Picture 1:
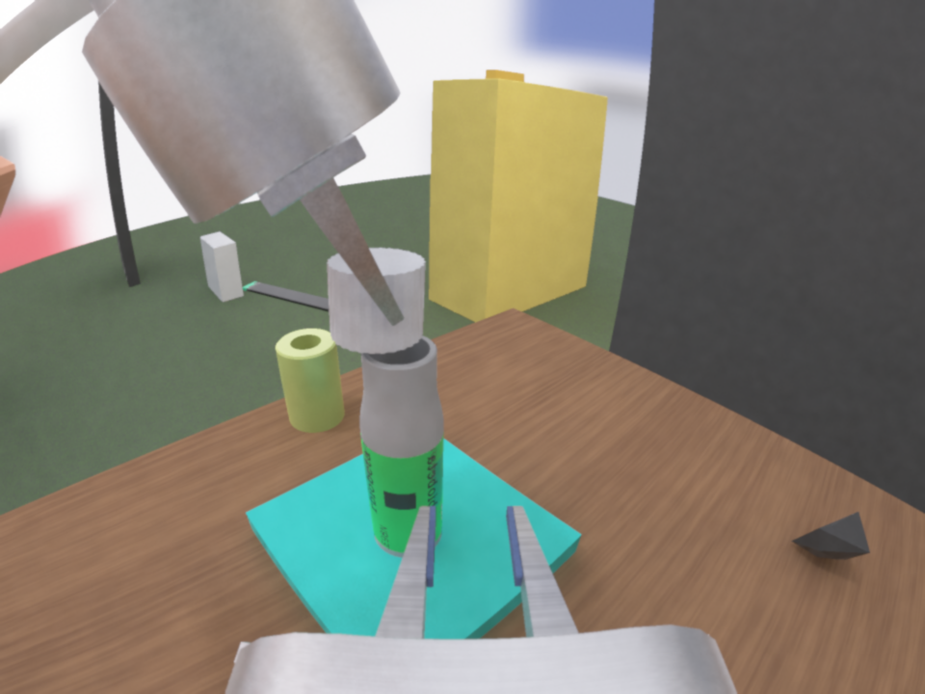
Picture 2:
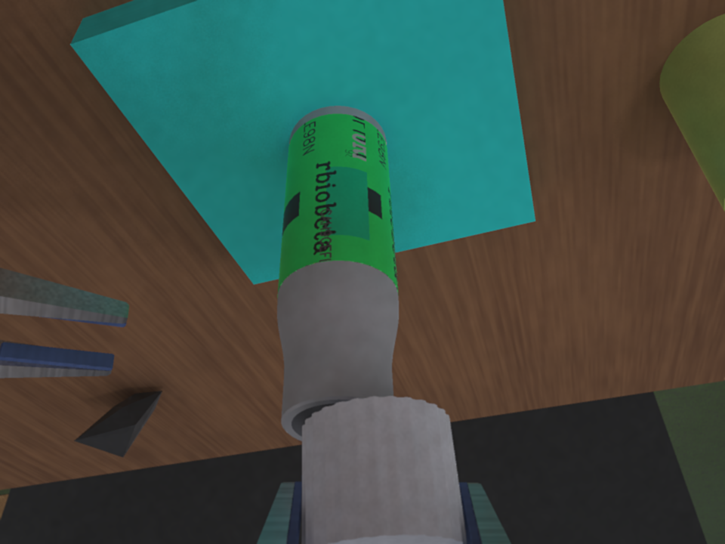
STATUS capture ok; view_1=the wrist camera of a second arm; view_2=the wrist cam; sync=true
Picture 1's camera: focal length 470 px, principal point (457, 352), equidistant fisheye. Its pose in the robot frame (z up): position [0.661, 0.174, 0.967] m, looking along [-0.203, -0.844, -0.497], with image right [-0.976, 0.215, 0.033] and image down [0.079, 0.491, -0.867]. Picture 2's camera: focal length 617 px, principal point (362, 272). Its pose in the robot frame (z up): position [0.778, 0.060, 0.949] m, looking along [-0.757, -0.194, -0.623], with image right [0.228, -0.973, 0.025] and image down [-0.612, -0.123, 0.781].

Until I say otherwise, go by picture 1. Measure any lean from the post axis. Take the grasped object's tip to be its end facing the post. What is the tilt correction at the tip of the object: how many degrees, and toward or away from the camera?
2° away from the camera
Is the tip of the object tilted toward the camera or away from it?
toward
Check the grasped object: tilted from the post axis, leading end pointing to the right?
no
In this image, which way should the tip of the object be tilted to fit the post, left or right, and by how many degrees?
Right, 2 degrees
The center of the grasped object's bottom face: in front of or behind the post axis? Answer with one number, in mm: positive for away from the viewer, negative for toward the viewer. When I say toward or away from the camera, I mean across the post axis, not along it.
6.6
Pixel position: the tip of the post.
(398, 348)
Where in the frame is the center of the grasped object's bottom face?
(376, 332)
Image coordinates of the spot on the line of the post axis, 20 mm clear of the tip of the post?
(397, 294)
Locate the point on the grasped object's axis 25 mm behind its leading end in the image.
(376, 263)
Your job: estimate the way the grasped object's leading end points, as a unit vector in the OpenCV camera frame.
[-0.06, 0.89, 0.46]
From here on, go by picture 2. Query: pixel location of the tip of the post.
(338, 424)
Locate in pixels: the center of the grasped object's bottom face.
(376, 427)
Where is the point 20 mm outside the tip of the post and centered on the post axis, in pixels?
(338, 514)
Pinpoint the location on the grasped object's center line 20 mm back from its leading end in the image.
(382, 522)
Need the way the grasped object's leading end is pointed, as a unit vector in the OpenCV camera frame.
[-0.05, -0.81, 0.59]
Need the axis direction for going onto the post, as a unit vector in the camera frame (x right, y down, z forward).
[-0.03, -0.78, 0.62]
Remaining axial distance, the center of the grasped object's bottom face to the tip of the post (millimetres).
3.2 mm
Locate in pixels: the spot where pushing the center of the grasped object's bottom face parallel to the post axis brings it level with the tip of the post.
(375, 413)
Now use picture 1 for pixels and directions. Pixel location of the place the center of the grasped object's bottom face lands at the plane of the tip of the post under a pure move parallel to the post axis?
(377, 340)
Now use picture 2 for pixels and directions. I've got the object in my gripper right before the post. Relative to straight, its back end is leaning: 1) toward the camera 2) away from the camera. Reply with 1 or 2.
2
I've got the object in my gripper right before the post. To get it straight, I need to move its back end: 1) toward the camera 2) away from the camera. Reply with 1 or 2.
1
